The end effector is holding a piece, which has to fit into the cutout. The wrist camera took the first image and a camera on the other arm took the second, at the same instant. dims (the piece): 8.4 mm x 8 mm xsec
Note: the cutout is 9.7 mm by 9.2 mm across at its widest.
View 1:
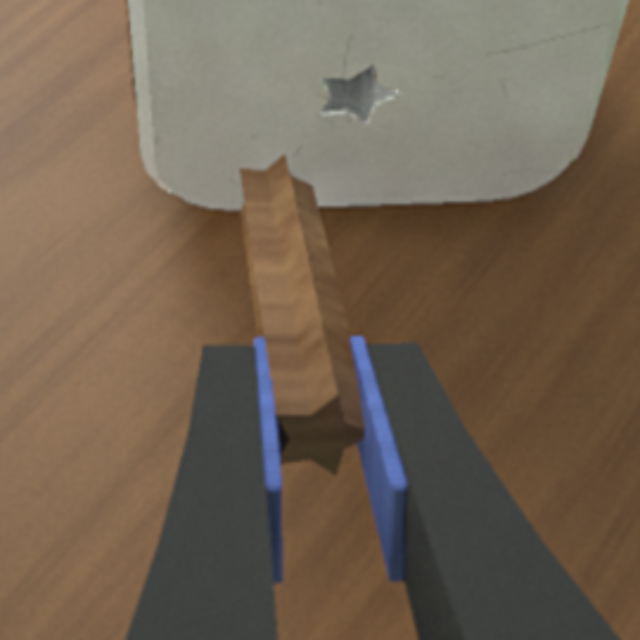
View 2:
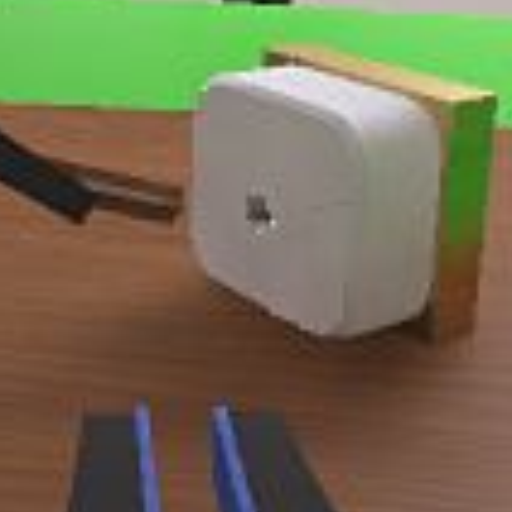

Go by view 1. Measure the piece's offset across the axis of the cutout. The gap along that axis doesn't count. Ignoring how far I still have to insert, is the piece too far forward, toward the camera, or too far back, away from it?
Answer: It's too far forward.
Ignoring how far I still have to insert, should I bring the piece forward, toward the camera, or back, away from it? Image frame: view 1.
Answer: I should bring it back.
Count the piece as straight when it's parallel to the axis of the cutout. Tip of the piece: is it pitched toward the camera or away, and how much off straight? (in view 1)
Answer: Away, 20°
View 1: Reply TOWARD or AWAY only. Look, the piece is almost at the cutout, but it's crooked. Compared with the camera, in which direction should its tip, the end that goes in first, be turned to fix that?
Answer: TOWARD
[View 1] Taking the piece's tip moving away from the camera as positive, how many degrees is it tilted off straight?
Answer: 20°
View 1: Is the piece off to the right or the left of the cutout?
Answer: It's off to the left.
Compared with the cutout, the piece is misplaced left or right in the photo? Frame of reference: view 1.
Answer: Left
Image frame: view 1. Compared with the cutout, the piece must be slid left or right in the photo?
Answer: Right
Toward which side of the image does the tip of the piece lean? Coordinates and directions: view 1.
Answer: Left
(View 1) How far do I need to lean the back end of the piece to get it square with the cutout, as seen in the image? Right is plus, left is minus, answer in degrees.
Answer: -4°
